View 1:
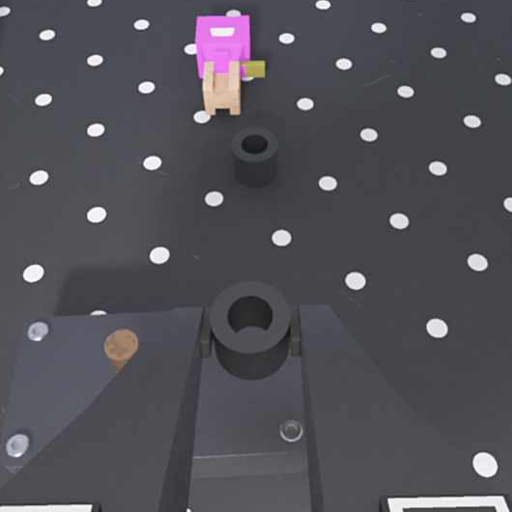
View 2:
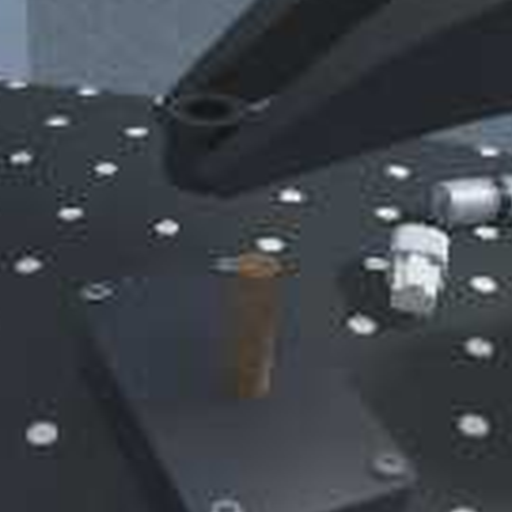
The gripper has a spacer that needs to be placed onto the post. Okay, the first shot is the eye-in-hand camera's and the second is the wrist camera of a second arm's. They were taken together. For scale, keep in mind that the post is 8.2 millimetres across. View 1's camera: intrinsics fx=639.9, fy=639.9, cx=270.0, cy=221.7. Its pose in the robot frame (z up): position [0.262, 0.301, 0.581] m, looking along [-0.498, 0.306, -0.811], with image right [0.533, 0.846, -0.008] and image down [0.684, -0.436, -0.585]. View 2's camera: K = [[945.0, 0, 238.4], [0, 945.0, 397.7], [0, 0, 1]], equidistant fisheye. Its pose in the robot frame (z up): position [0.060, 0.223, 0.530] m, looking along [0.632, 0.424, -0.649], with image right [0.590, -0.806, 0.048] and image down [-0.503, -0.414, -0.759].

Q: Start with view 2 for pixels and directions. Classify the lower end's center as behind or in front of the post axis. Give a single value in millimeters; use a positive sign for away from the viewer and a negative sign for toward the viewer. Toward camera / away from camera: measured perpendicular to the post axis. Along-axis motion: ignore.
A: 30.5
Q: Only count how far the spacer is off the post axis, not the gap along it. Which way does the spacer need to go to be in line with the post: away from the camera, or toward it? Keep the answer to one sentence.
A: It needs to go toward the camera.
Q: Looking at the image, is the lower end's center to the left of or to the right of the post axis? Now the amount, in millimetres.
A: 11.0 mm left
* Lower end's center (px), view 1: (252, 345)
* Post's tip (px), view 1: (121, 344)
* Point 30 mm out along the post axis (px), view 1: (92, 282)
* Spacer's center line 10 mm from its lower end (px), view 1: (250, 326)
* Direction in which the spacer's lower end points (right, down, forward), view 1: [0.01, 0.58, 0.81]
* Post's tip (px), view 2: (257, 264)
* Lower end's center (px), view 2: (205, 175)
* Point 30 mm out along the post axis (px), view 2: (267, 116)
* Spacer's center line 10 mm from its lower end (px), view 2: (207, 132)
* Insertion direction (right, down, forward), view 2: [-0.05, 0.76, 0.65]
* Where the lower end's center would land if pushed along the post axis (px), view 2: (205, 185)
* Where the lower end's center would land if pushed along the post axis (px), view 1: (252, 349)
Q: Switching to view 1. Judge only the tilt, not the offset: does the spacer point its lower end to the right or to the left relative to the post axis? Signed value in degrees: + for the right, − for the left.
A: 0
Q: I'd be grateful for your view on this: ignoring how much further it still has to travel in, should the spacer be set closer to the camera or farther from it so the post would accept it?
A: farther
